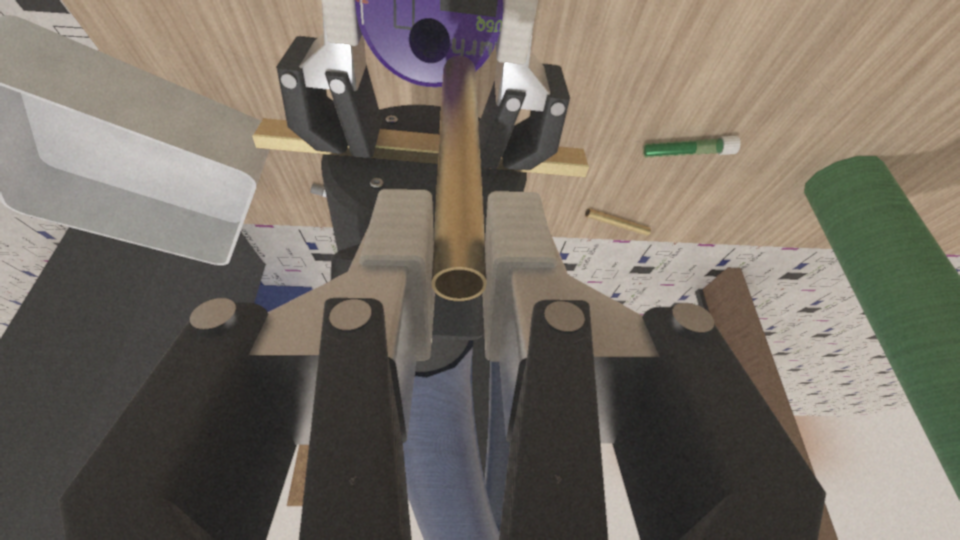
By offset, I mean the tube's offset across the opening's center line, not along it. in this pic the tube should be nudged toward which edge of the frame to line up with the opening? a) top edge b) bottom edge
a
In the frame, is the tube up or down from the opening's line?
It's down from the line in the frame.
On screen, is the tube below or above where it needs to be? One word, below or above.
below
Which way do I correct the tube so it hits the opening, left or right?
left
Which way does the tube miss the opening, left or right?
right
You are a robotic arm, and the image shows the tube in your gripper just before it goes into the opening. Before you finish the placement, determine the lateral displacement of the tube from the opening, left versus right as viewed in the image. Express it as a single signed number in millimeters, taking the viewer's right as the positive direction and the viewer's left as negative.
+8.6 mm
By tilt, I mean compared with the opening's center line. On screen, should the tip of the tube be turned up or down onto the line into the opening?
down
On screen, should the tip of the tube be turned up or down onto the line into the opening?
down
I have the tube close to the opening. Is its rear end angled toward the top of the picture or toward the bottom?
Bottom
